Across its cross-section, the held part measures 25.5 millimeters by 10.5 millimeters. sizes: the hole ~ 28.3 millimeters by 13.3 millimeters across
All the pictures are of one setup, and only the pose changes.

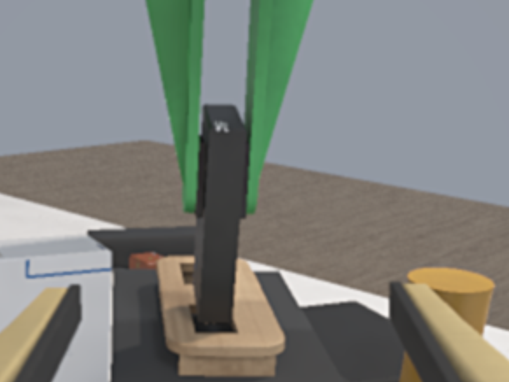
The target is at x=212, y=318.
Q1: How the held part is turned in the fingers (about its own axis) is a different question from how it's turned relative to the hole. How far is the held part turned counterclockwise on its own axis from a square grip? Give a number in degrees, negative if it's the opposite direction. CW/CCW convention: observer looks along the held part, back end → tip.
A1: 0

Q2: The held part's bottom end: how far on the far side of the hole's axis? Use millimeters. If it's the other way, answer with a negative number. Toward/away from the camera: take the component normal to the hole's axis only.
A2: 2.3

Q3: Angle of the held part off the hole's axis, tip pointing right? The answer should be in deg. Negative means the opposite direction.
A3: -1
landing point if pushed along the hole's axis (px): x=211, y=315

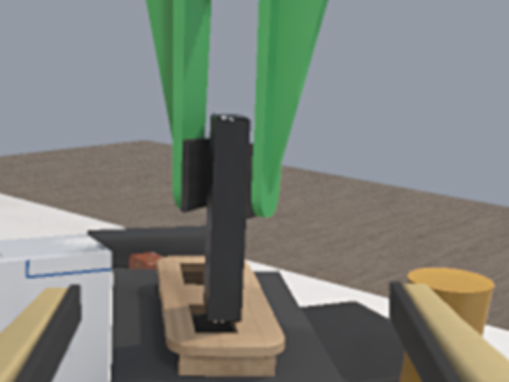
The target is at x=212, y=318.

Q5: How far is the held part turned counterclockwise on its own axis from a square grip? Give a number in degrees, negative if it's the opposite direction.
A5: 27

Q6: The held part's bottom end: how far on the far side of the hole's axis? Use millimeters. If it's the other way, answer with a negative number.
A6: 2.2

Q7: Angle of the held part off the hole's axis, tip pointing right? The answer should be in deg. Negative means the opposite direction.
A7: 0
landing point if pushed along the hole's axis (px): x=221, y=316

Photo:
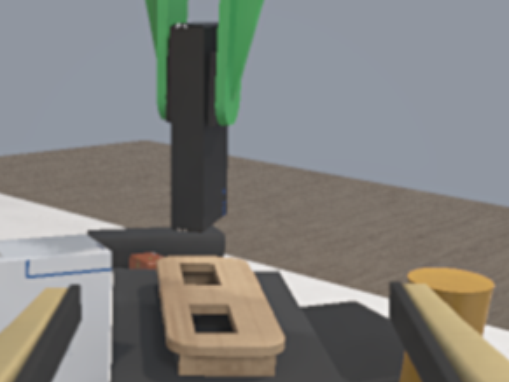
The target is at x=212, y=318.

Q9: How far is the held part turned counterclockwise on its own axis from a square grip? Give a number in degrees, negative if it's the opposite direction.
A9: 0

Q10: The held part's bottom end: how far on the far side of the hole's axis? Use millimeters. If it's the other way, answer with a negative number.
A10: 10.0

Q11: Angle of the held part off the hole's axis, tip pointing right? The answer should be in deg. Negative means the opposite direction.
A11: 2
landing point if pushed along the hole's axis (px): x=196, y=307

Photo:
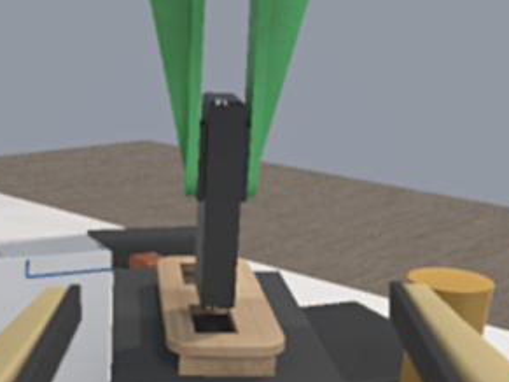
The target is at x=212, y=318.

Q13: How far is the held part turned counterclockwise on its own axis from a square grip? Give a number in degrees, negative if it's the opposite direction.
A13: 0

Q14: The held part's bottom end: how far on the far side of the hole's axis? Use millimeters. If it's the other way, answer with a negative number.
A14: 0.0

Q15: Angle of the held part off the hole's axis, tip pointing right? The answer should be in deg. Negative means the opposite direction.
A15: 0
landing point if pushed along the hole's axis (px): x=212, y=318

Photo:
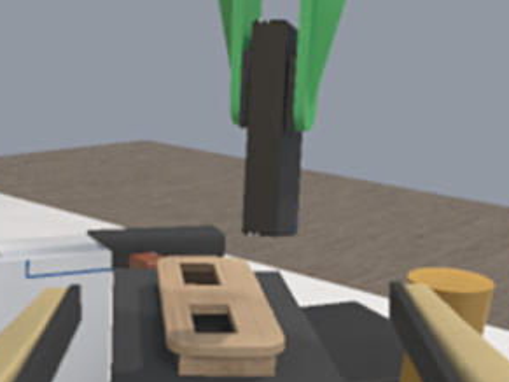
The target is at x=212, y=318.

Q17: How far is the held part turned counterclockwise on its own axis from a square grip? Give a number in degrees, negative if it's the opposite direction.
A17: 0

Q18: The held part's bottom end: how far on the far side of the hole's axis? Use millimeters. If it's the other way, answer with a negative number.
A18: -7.0
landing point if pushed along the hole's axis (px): x=264, y=328

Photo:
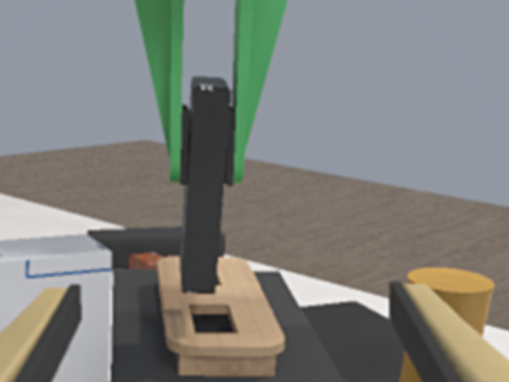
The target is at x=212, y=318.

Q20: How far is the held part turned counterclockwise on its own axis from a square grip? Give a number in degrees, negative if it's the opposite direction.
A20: 0

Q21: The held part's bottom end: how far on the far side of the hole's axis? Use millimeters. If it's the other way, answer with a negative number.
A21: 1.0

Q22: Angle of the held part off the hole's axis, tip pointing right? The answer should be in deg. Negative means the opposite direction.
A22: -1
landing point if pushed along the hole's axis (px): x=195, y=316

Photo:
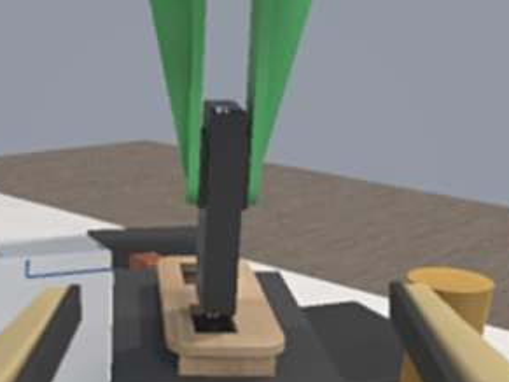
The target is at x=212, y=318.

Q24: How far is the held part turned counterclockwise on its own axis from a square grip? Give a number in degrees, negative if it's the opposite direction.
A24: 0

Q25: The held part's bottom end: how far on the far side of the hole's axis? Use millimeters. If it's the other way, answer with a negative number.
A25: -0.8

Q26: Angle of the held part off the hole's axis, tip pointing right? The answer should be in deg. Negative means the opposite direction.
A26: 0
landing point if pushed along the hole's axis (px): x=213, y=319

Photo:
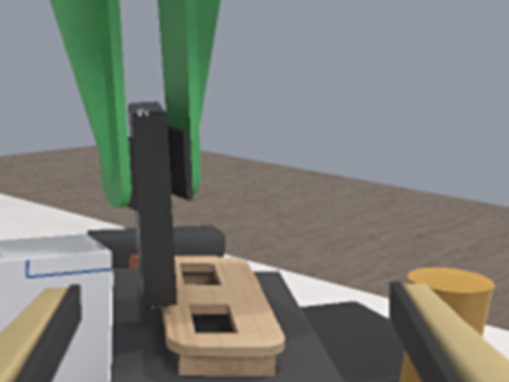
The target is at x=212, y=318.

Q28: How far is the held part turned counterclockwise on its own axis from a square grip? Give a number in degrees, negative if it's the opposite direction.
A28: -20

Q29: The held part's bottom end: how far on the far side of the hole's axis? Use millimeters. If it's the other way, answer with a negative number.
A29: 16.1

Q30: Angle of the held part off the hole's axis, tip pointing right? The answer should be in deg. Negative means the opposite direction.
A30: 5
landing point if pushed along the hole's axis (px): x=158, y=300
